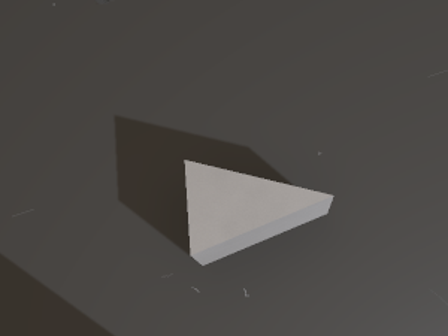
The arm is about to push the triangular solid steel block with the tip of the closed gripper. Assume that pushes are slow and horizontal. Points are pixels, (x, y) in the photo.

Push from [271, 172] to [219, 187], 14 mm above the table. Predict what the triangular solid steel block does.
It slides, and turns counterclockwise by about 15° (seen from above).
